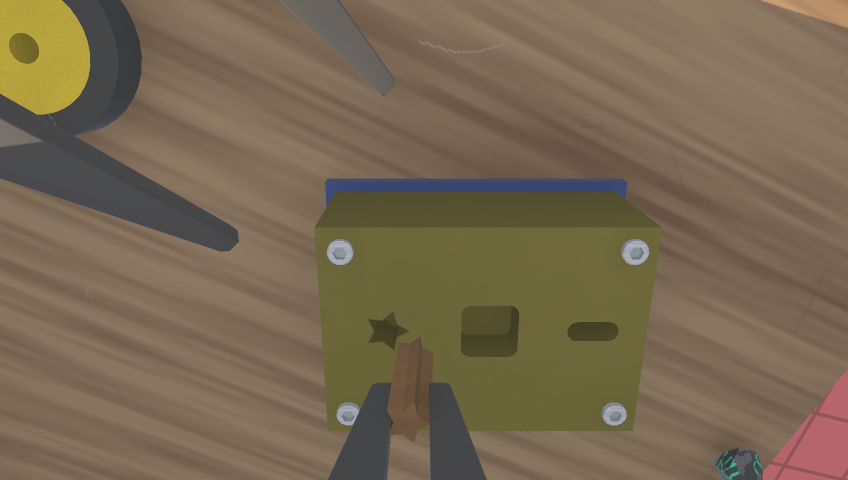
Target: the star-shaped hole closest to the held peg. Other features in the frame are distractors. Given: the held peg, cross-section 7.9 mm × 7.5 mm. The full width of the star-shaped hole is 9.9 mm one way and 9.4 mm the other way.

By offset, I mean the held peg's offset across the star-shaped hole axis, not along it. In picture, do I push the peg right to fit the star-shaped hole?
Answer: No

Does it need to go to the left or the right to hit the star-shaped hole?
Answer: left

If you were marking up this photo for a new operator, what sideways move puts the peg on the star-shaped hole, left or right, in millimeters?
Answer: Left, 6.6 mm

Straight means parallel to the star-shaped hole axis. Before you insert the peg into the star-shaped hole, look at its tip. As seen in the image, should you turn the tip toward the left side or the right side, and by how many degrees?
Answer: The left side, 2 degrees

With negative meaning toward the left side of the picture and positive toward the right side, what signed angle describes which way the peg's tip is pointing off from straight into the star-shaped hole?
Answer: +2°

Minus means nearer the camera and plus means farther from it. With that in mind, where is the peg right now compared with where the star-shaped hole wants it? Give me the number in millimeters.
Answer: -1.0 mm

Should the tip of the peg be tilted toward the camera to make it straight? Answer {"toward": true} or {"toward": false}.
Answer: {"toward": true}

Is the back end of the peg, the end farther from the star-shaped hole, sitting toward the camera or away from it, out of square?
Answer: Toward the camera

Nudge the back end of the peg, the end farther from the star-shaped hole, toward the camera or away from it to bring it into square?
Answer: Away from it
